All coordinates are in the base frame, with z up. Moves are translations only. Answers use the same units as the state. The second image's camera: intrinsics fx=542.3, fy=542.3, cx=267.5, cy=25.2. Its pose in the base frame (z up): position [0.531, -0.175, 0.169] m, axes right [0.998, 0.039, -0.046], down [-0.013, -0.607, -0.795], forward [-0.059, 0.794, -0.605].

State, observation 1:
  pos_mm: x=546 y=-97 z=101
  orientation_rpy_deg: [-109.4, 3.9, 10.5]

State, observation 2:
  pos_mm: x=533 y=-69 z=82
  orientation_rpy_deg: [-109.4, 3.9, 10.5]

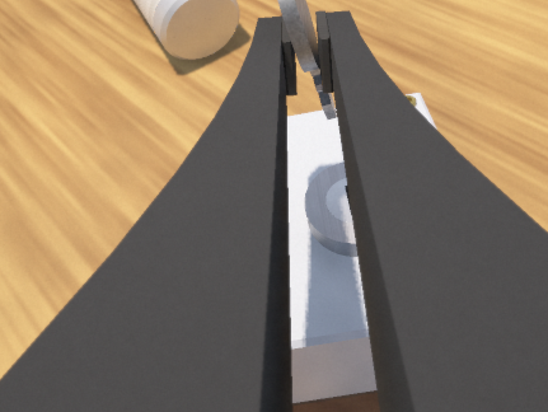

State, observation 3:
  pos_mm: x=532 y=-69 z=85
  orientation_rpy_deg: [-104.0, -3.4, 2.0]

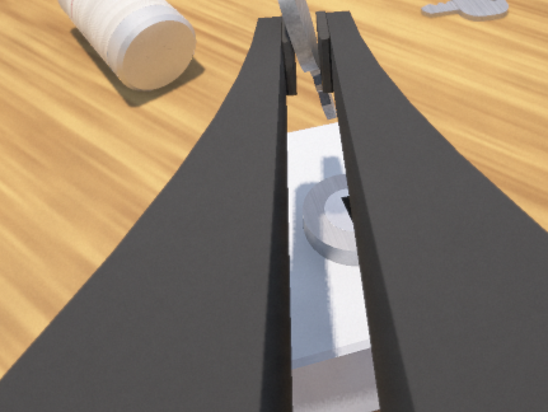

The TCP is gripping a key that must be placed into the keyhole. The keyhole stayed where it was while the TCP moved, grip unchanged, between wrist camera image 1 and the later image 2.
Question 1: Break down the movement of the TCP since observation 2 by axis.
x=-1 y=0 z=3
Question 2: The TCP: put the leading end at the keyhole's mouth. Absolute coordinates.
x=537 y=-82 z=63
